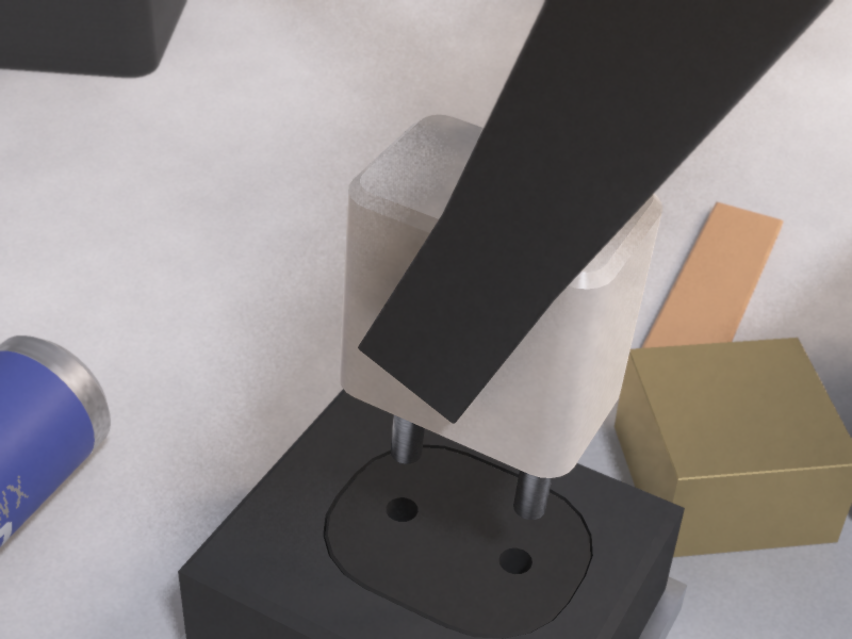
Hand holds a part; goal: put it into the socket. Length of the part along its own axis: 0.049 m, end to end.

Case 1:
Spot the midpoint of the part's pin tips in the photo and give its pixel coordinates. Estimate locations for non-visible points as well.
(466, 482)
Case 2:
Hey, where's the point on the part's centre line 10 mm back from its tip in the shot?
(473, 430)
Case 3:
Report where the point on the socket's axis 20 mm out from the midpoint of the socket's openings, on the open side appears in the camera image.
(465, 439)
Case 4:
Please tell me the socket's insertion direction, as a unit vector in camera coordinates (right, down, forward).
[-0.04, 0.76, 0.65]
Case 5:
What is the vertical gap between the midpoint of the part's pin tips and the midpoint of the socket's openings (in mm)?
16.4
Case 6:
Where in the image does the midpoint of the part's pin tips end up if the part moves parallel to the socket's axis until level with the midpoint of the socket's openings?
(460, 559)
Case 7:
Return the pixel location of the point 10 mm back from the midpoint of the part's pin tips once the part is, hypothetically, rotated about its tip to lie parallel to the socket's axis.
(470, 430)
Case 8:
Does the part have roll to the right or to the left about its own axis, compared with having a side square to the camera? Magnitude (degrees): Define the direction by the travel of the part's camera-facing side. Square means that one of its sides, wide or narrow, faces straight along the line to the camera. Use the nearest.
21° left
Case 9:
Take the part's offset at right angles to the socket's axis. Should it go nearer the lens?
No
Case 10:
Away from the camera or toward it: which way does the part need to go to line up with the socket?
away
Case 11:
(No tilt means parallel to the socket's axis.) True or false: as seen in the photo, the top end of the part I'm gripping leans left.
False
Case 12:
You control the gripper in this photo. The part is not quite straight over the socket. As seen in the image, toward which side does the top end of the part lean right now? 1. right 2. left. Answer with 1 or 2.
1
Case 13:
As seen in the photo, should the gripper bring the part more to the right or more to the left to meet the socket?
It should bring it more to the left.
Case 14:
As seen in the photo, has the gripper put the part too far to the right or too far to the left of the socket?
It has put it too far to the right.
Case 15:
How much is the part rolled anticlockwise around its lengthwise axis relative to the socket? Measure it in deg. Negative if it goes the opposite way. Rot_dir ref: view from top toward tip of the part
1
